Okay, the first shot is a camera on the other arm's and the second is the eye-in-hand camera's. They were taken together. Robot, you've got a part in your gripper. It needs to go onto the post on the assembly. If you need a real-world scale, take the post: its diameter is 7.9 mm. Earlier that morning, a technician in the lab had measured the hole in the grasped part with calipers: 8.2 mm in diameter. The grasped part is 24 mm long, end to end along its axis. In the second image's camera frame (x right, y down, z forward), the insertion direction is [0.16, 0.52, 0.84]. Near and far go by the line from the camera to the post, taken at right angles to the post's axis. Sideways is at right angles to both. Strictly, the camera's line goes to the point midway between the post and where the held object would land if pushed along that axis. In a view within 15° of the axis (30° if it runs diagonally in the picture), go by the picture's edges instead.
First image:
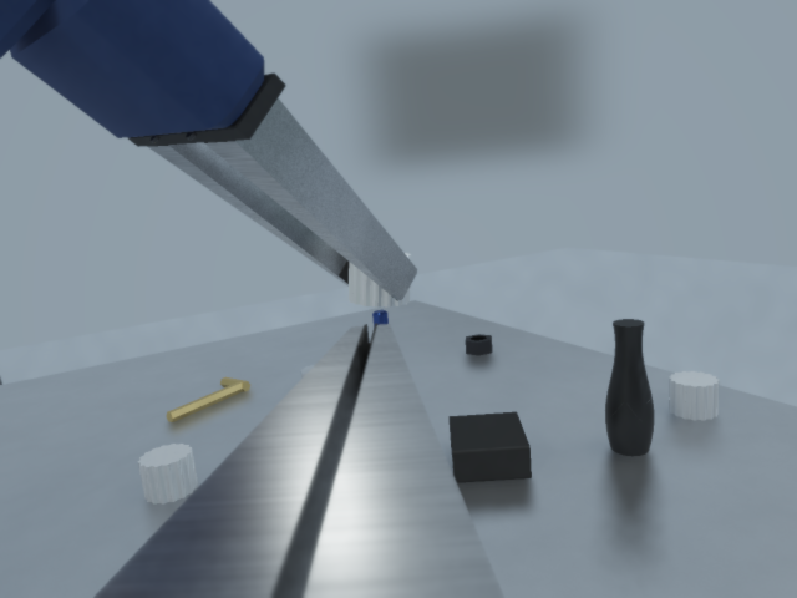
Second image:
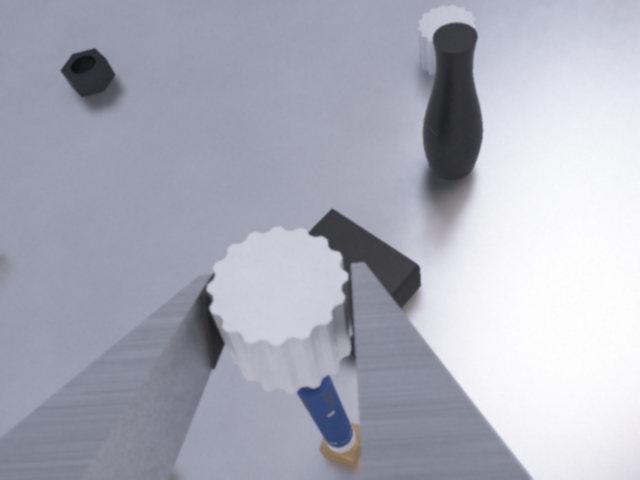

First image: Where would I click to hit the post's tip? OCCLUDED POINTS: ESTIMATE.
(379, 311)

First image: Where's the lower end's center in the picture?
(379, 300)

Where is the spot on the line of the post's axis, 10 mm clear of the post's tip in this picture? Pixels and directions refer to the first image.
(377, 291)

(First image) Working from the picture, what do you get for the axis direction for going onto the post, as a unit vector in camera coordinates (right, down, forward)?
[0.09, 0.97, 0.20]

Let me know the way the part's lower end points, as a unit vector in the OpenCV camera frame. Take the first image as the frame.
[-0.03, 0.98, 0.19]

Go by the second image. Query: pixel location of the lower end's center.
(291, 335)

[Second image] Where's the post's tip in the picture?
(291, 341)

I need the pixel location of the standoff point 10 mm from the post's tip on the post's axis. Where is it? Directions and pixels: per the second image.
(283, 326)

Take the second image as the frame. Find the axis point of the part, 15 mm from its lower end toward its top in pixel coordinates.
(282, 303)

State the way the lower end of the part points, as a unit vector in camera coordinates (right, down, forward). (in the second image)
[0.09, 0.61, 0.79]

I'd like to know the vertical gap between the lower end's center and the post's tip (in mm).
5.7

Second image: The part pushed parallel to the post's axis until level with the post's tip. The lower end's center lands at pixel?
(295, 343)

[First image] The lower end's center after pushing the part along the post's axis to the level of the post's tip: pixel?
(380, 311)

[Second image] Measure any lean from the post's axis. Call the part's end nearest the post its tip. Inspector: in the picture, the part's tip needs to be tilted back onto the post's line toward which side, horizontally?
Right

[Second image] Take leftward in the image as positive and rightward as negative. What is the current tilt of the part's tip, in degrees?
6°

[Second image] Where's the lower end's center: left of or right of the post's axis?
right

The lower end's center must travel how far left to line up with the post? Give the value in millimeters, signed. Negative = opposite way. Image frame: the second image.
0.7

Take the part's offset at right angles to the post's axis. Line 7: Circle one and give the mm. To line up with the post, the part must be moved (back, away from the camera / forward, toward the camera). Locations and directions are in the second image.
Back, away from the camera, 1.1 mm

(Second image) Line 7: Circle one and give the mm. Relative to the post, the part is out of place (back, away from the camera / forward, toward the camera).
Forward, toward the camera, 1.1 mm

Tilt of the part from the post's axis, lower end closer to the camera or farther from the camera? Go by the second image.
closer

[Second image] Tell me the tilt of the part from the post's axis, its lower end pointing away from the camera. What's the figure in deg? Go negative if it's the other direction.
-3
